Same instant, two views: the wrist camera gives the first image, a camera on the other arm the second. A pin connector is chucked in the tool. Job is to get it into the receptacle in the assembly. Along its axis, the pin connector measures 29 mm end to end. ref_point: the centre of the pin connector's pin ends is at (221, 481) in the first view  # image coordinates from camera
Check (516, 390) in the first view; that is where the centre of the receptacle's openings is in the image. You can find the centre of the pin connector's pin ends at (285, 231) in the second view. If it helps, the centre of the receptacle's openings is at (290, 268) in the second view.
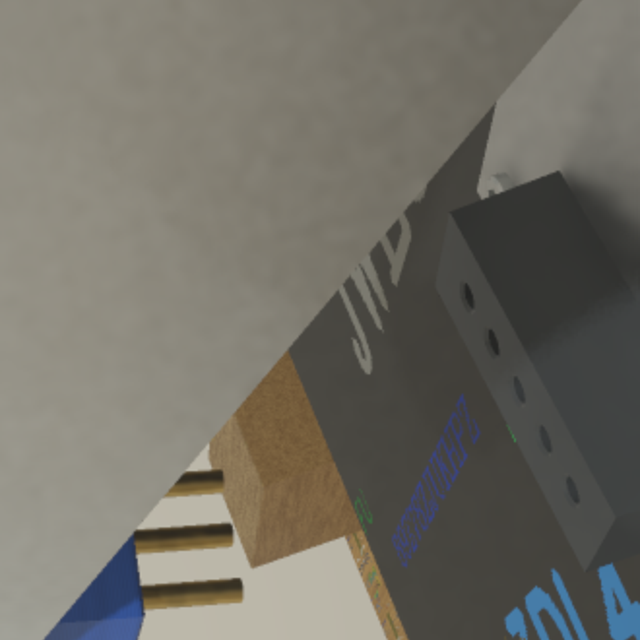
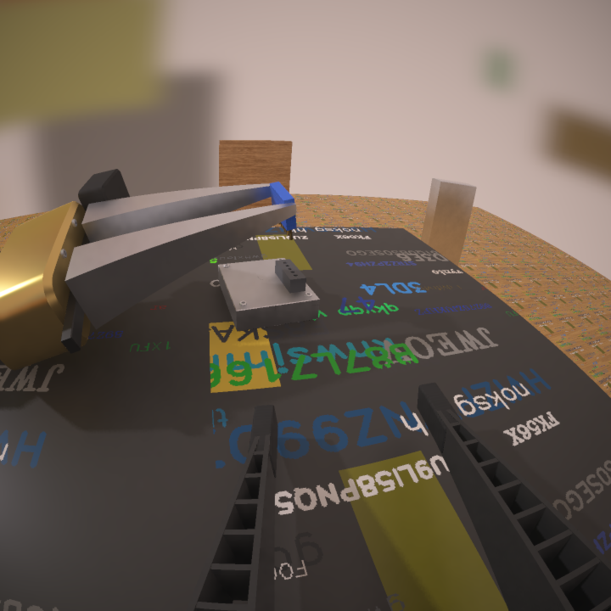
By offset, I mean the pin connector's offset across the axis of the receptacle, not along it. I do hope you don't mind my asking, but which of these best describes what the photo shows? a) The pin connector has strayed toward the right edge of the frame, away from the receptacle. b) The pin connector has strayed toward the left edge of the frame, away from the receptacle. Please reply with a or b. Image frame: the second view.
b
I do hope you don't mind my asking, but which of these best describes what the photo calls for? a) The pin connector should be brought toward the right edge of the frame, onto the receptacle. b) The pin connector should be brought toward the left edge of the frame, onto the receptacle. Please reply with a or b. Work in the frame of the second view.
a
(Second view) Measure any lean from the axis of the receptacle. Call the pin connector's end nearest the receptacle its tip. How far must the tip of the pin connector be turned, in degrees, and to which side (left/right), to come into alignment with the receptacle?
7.2 degrees, left
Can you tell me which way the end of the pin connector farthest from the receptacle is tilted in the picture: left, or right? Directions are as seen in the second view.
Left
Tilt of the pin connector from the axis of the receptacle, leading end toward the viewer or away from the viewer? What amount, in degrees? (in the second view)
away, 14.9 degrees
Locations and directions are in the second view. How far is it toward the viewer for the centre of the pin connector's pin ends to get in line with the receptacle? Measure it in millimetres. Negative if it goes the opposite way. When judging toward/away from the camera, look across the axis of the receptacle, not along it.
-0.9
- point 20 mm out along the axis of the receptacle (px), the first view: (288, 473)
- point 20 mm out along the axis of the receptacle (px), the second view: (291, 240)
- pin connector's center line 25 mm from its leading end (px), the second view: (281, 195)
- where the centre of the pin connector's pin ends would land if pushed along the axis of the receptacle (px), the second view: (283, 268)
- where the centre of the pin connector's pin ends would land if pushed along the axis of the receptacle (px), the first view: (529, 369)
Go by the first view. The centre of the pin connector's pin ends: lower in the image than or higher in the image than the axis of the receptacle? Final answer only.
higher
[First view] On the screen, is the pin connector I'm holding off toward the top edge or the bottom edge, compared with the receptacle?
top
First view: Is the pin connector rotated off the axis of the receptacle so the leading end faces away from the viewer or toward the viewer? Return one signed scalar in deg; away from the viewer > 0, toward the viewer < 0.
+6.0
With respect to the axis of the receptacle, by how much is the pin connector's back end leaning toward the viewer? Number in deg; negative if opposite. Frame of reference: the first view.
+6.0
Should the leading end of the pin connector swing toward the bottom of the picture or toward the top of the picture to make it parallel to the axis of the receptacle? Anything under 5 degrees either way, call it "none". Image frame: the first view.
up
